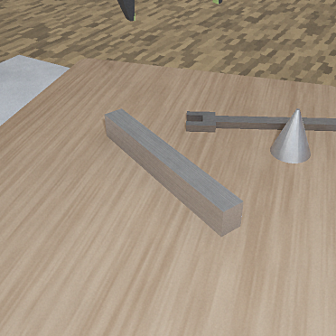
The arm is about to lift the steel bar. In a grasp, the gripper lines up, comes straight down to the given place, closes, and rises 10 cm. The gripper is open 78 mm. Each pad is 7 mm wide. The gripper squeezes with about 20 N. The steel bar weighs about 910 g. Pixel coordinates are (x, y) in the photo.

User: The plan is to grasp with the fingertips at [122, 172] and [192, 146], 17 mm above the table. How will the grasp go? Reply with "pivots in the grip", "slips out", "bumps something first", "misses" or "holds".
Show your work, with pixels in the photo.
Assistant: Way in: clear.
The fingers overlap it by 11 mm from their tips.
Width at the pads: 21 mm
Once gripped, the pads press on it head-on.
Weight: about 910 g
Center of mass: [164, 163], 5 mm horizontally from the middle of where it's gripped
The pads can hold that.
Answer: holds
